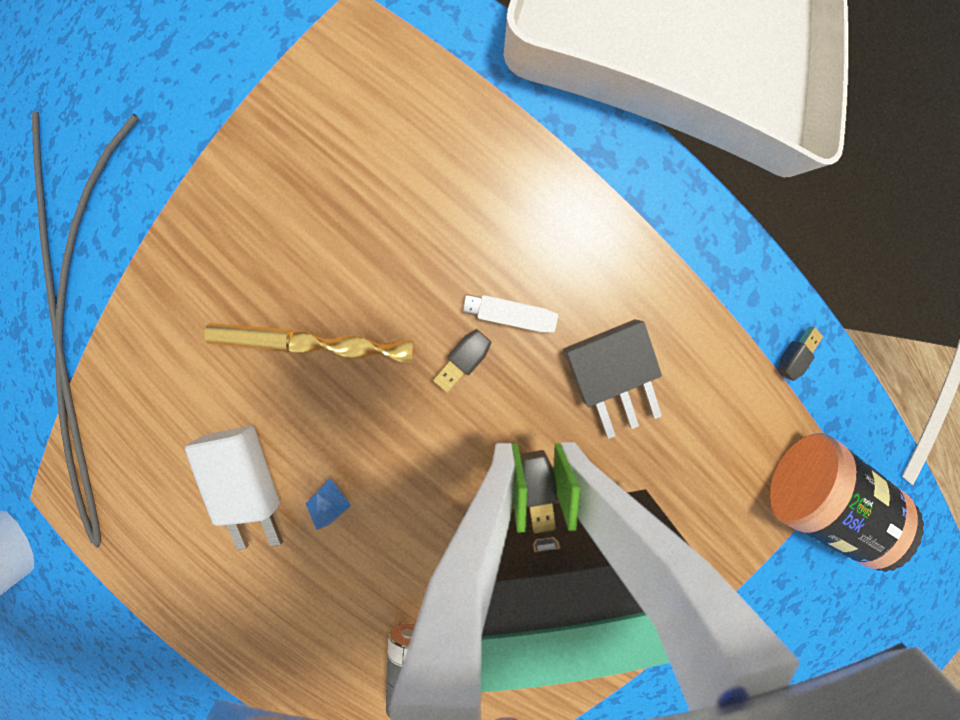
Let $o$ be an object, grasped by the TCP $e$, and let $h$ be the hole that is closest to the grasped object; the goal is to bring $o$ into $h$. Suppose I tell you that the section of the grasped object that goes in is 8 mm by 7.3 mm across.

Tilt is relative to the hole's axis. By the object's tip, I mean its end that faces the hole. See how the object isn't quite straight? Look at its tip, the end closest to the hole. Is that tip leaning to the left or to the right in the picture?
Right

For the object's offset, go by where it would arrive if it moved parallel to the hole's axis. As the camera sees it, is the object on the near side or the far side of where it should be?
the far side

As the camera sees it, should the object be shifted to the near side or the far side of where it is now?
the near side

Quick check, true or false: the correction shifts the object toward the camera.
True
